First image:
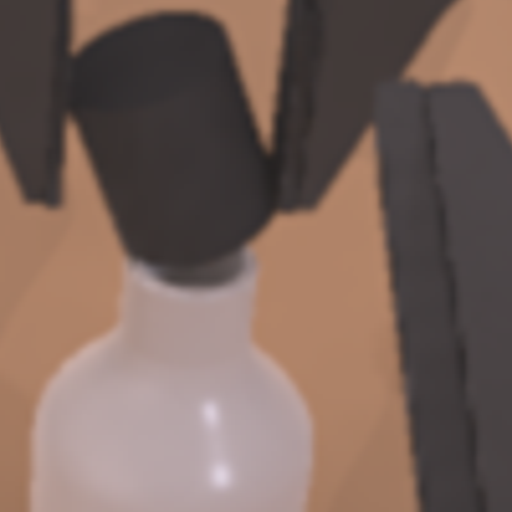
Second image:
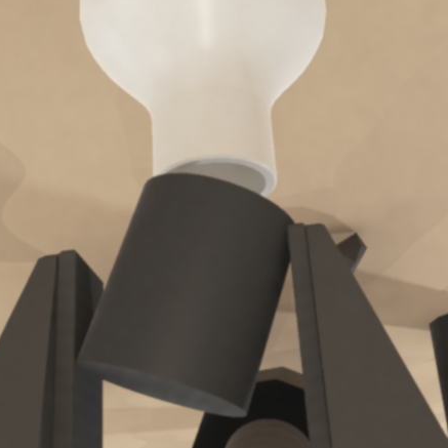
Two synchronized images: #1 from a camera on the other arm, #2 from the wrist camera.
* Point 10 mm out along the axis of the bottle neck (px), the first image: (198,189)

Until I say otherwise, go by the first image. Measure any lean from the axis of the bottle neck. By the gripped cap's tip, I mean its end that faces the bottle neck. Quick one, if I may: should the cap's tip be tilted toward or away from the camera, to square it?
Toward

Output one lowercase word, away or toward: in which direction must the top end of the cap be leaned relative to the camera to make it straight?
away
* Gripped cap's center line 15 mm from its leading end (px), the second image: (184,322)
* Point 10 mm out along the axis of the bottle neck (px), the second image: (220,256)
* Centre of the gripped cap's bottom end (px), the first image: (199,216)
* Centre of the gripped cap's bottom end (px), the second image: (221,211)
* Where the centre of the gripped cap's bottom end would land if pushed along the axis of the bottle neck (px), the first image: (196,248)

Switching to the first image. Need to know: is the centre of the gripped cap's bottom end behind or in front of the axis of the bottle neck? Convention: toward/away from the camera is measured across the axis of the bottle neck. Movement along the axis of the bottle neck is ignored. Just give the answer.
Behind

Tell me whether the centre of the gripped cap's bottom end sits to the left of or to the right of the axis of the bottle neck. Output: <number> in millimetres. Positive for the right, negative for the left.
0.5
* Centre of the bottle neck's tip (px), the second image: (216,186)
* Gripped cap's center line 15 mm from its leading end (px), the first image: (164,117)
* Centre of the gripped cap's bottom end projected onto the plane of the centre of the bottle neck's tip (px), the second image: (219,178)
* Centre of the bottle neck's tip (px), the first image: (191,258)

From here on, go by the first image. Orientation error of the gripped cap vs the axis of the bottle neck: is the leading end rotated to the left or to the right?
Right
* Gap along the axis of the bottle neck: 4.7 mm

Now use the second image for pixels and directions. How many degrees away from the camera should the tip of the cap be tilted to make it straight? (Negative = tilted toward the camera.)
3°

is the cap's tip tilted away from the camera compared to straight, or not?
no

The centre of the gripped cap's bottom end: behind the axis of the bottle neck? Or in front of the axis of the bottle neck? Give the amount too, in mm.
In front, 2.2 mm

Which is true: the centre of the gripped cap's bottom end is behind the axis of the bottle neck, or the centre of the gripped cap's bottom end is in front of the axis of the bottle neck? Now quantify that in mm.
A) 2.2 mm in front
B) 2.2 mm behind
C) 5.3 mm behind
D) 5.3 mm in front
A
